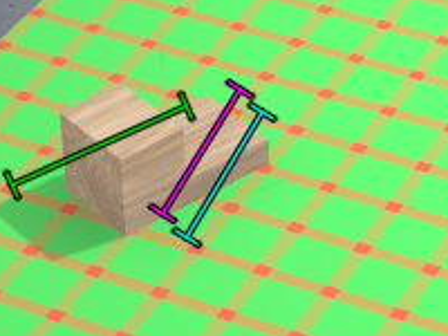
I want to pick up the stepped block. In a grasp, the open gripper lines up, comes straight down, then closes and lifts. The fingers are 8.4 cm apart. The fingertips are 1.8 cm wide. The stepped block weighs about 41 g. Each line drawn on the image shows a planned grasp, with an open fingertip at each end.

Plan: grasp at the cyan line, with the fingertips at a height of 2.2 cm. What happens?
The fingers miss it, and close on air.
